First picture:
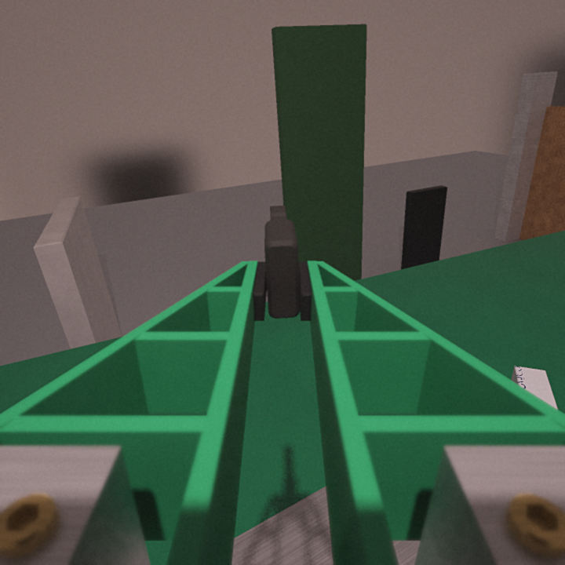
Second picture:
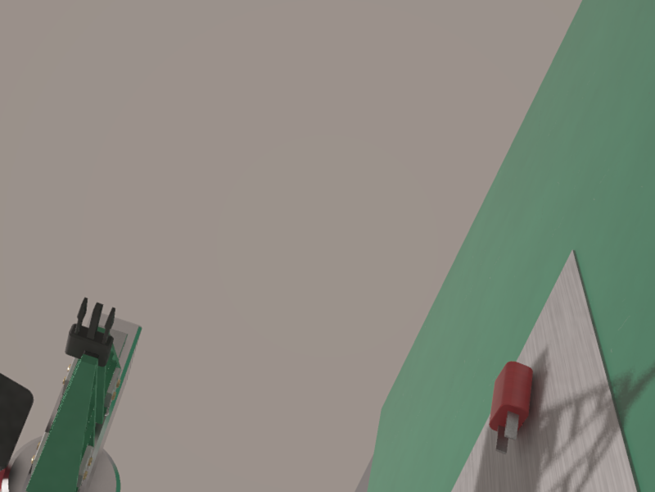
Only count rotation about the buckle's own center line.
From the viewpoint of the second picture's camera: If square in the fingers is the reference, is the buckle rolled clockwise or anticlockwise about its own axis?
clockwise
